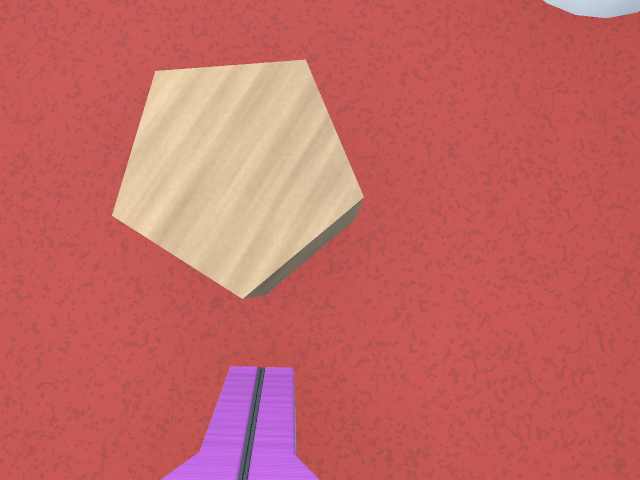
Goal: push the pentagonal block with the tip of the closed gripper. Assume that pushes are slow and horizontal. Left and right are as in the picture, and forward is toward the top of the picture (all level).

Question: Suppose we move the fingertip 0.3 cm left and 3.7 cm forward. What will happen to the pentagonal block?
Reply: It slides along with almost no turn.
